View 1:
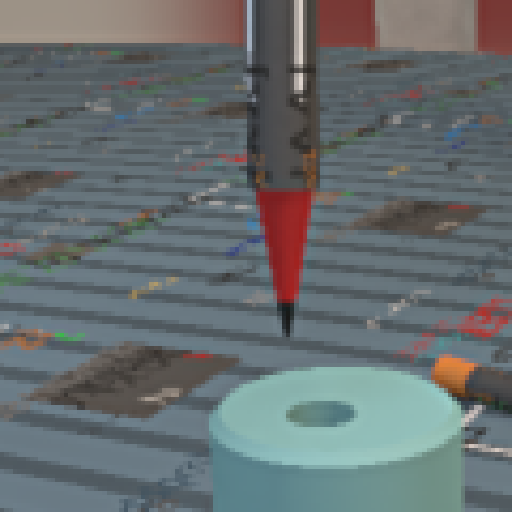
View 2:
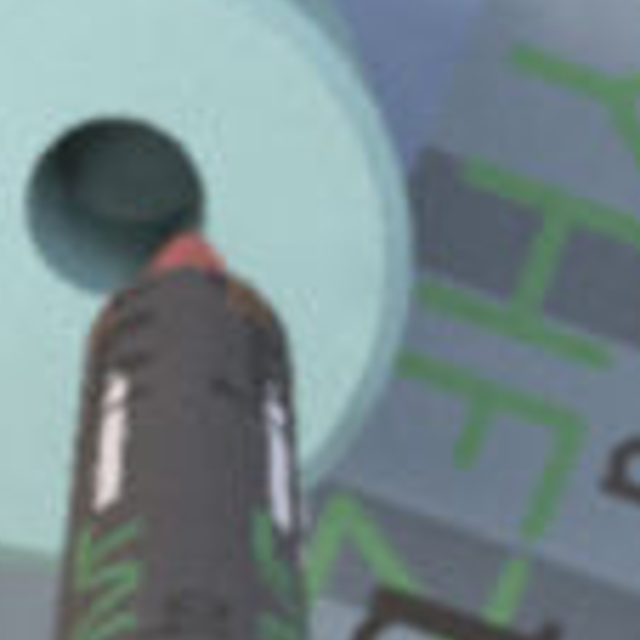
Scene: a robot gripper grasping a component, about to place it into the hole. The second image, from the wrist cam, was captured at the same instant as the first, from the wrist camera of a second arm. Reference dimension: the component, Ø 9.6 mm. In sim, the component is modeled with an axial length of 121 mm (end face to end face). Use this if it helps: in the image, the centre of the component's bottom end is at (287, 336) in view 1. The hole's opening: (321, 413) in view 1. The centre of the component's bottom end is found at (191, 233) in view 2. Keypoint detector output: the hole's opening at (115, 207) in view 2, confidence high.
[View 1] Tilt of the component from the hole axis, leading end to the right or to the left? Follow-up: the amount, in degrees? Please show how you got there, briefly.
Leading end at (287, 336)
30 mm back along its center line: (283, 117)
If it were straight, that would be at (279, 120)
The difference has a component of 3.4 px to the right
At about 7.56 px/mm, that's 3.4 / 7.56 = 0.4 mm
Its tail end leans asin(0.4 / 30) = 1° that way, so its leading end points to the left
So: 1° left
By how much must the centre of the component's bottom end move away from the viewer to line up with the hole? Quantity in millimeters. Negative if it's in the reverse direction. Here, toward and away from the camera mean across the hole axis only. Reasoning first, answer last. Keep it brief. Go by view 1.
Leading end at (287, 336), hole at (321, 413)
Gap along the axis ≈ 11.5 mm
Pushed straight in, it lands at (290, 414)
Its miss has a component of 0.5 px away from the viewer
Scale that way ≈ 2.61 px/mm
Offset = 0.5 / 2.61 = 0.2 mm
So: -0.2
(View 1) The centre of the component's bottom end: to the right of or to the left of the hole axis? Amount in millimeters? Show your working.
Leading end at (287, 336), hole at (321, 413)
Gap along the axis ≈ 11.5 mm
Pushed straight in, it lands at (290, 414)
Its miss has a component of 30.9 px to the left
Scale that way ≈ 7.14 px/mm
Offset = 30.9 / 7.14 = 4.3 mm
So: 4.3 mm left
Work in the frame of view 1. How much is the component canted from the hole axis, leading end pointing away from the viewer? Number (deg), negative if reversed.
-8
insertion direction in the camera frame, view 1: [0.02, 0.90, 0.43]
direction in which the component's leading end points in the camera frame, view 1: [0.01, 0.96, 0.29]
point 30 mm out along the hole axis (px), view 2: (93, 304)
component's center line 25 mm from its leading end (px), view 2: (187, 398)
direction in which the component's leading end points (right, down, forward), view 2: [-0.02, -0.41, 0.91]
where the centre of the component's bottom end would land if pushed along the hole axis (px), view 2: (193, 200)
